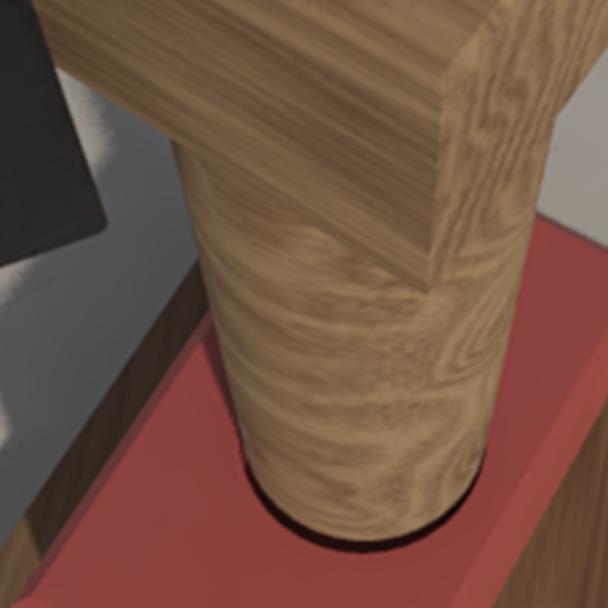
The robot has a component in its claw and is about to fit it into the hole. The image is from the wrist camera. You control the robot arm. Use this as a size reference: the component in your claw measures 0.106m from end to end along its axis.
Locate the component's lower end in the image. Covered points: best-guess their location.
[365, 421]
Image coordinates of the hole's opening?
[363, 433]
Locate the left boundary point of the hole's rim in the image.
[238, 435]
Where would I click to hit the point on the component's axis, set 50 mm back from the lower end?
[362, 226]
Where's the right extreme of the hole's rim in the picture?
[486, 431]
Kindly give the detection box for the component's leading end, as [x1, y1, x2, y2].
[242, 309, 486, 539]
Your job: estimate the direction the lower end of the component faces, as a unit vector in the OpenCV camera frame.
[-0.04, 0.33, 0.94]
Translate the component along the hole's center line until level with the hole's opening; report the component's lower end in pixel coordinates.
[365, 436]
